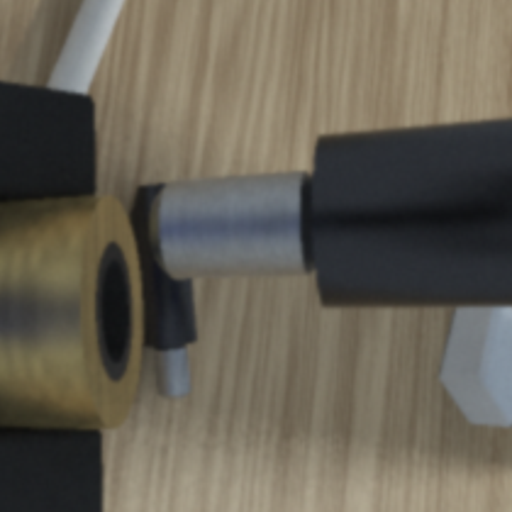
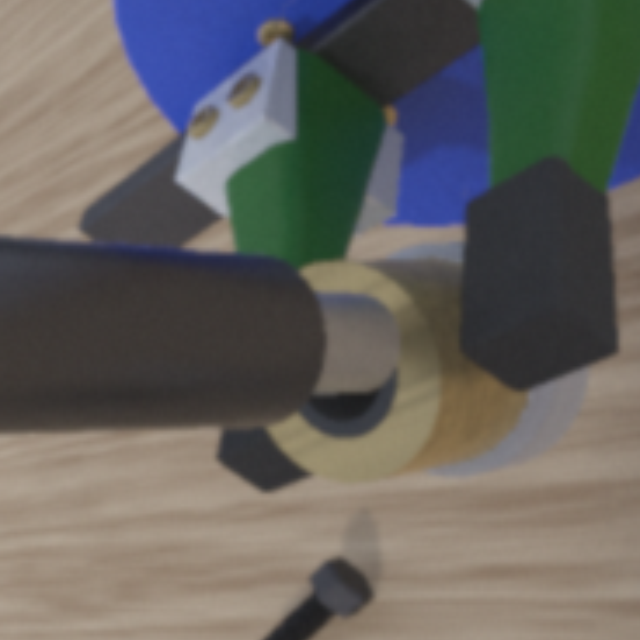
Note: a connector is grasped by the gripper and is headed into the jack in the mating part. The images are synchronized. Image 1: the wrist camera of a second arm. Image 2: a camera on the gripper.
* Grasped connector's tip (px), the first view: [160, 230]
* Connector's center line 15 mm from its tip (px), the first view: [336, 221]
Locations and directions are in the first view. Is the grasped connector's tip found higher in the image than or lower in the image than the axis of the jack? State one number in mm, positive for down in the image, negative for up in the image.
-7
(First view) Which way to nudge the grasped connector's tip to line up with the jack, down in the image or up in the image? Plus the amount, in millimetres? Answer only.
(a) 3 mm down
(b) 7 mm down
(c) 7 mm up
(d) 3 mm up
b
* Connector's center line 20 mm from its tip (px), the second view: [203, 339]
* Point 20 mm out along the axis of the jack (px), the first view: [347, 306]
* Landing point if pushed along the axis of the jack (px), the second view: [396, 339]
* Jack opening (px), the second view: [337, 372]
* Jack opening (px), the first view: [115, 311]
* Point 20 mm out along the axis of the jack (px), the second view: [192, 390]
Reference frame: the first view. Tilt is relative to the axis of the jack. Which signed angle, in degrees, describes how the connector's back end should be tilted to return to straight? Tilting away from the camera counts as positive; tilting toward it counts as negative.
+5°
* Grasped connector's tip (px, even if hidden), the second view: [367, 342]
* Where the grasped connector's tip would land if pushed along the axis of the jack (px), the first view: [112, 232]
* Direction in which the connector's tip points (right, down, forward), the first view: [-0.92, 0.02, 0.40]
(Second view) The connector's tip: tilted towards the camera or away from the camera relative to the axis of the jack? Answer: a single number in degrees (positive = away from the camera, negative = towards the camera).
-2
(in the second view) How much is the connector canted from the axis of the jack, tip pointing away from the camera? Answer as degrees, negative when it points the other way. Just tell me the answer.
-2
